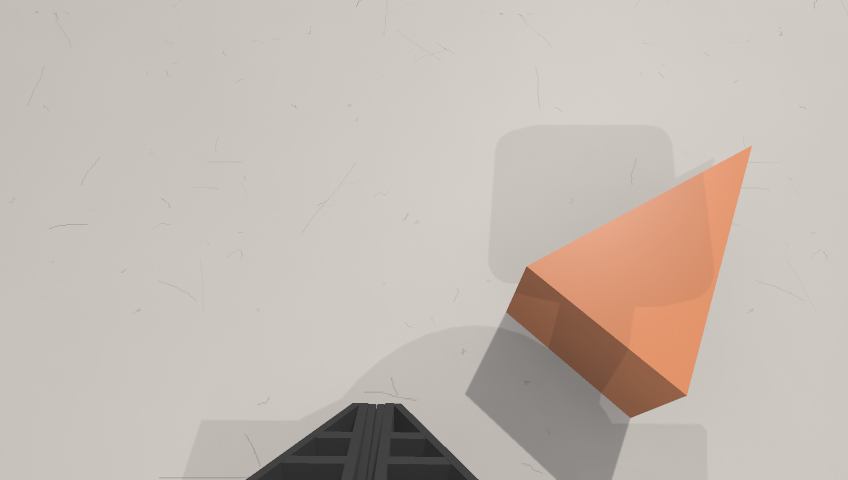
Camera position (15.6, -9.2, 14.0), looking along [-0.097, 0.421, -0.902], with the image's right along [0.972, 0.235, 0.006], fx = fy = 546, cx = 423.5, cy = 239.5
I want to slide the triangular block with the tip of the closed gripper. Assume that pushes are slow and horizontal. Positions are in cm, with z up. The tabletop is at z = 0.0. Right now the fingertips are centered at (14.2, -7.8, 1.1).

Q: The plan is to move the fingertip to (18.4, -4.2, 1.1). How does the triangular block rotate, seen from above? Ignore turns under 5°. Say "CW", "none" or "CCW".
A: none
